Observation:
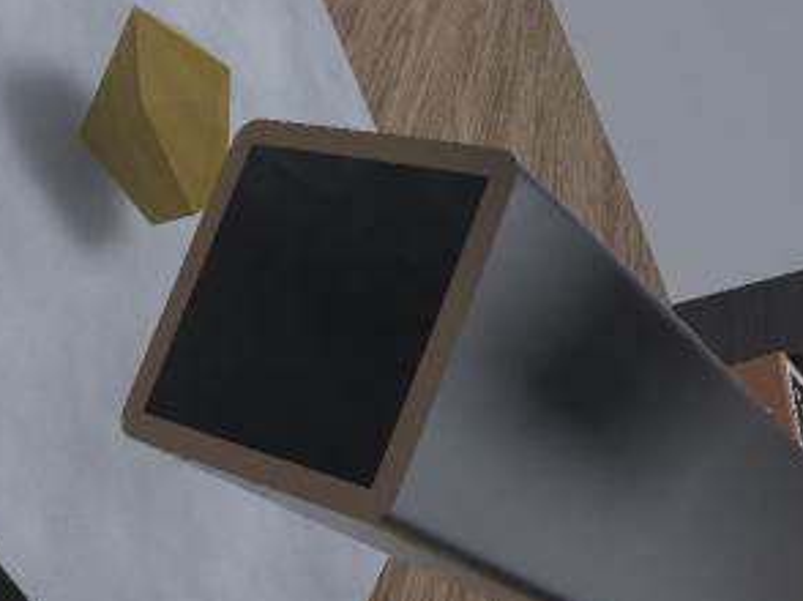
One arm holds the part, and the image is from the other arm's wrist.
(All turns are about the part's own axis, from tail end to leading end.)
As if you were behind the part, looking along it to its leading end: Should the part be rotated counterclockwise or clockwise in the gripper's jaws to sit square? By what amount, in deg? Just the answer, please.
29 deg clockwise
